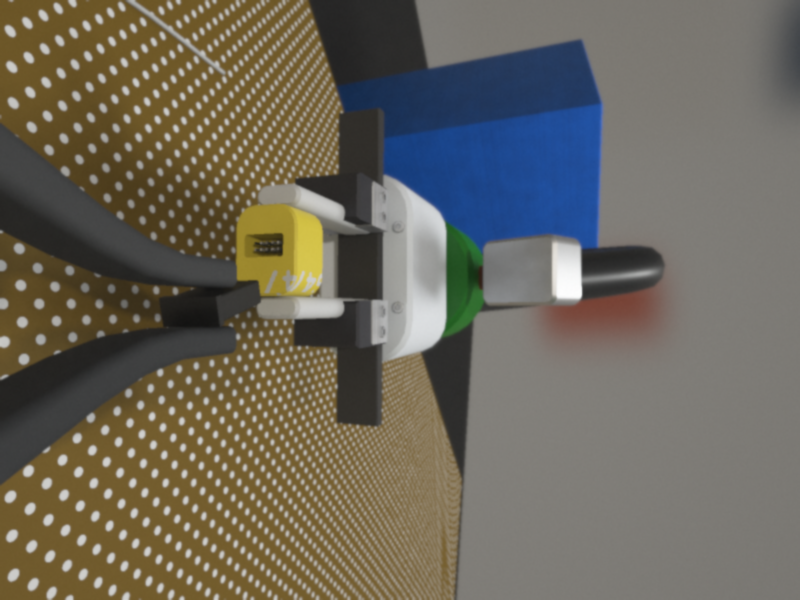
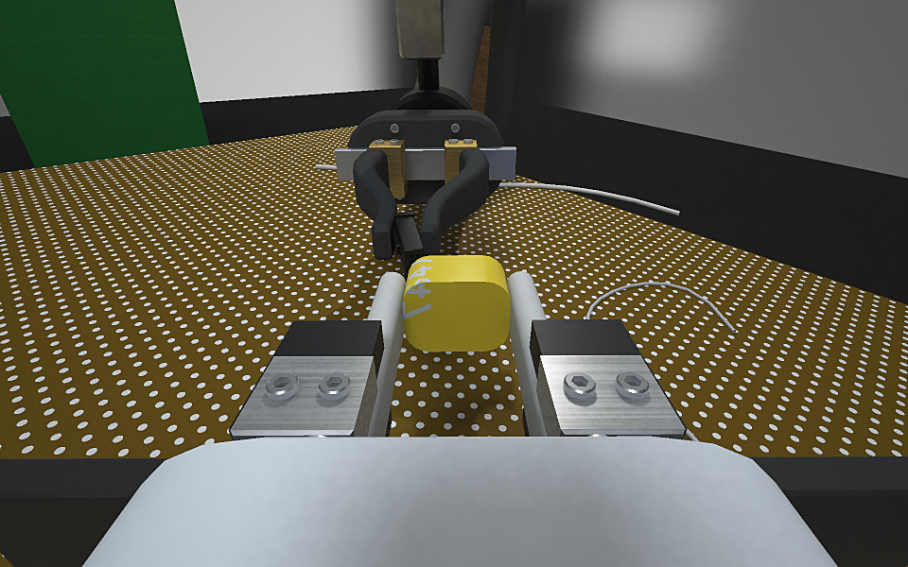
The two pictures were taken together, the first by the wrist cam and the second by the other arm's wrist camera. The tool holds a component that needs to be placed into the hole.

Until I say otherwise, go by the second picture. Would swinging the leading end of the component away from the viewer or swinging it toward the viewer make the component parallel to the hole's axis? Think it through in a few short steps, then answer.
Leading end at [415, 266]
20 mm back along its center line: [406, 234]
If it were straight, that would be at [419, 241]
The difference has a component of 6.3 px toward the viewer
At about 2.6 px/mm, that's 6.3 / 2.6 = 2.4 mm
Its back end leans asin(2.4 / 20) = 7° that way, so its leading end points away from the viewer
=> Toward

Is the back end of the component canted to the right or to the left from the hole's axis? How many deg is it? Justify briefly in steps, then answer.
Leading end at [415, 266]
20 mm back along its center line: [406, 234]
If it were straight, that would be at [419, 241]
The difference has a component of 13.8 px to the left
At about 2.82 px/mm, that's 13.8 / 2.82 = 4.9 mm
Its back end leans asin(4.9 / 20) = 14° that way, so its leading end points to the right
=> Left, 14°

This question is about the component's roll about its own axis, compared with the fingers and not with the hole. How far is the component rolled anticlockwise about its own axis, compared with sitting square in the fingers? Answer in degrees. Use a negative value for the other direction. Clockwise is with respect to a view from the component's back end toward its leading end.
1
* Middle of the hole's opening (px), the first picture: [263, 245]
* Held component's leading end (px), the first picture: [238, 292]
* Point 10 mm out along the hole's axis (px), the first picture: [242, 241]
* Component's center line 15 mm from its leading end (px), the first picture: [208, 304]
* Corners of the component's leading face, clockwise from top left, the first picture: [215, 280], [259, 279], [261, 303], [218, 303]
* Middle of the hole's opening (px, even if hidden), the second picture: [460, 289]
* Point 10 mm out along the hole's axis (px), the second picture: [460, 273]
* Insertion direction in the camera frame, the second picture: [0.00, 0.48, -0.88]
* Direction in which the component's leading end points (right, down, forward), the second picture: [0.23, 0.59, -0.77]
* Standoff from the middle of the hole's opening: 13.0 mm
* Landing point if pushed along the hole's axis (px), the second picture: [411, 286]
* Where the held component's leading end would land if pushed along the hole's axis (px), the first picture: [265, 293]

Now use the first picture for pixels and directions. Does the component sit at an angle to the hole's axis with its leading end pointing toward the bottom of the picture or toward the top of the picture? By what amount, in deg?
Up, 12°

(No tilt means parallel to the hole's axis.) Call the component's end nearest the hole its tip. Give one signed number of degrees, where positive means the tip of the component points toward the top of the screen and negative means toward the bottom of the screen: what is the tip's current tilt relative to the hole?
12

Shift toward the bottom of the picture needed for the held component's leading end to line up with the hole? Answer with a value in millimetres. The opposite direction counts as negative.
-14.1
